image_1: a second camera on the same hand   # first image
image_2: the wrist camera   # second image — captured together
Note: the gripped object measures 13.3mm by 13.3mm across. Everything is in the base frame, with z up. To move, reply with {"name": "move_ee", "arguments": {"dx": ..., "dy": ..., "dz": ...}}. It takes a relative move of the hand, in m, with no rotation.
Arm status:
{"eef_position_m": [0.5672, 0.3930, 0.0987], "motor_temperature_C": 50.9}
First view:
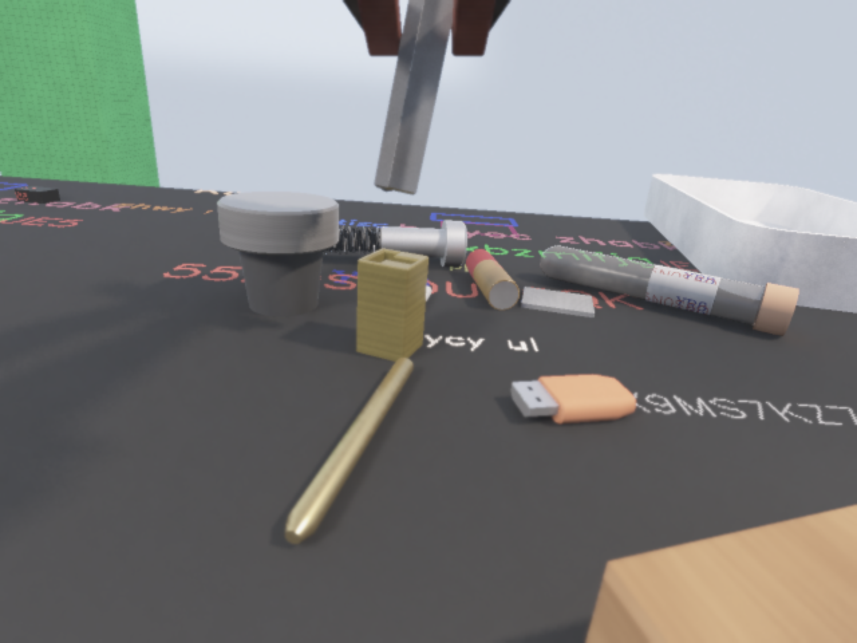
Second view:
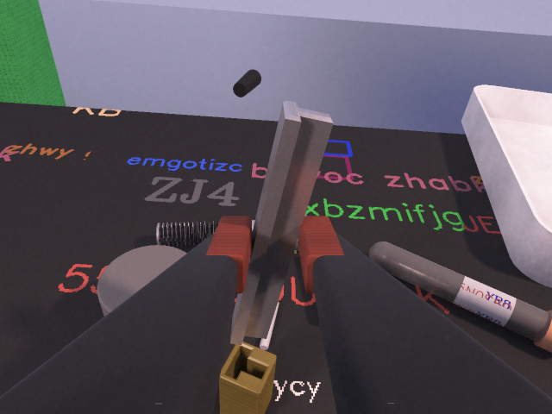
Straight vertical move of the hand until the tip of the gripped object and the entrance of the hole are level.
{"name": "move_ee", "arguments": {"dx": 0.0000, "dy": 0.0000, "dz": -0.0219}}
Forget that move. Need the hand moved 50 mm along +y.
{"name": "move_ee", "arguments": {"dx": 0.0000, "dy": 0.0500, "dz": 0.0000}}
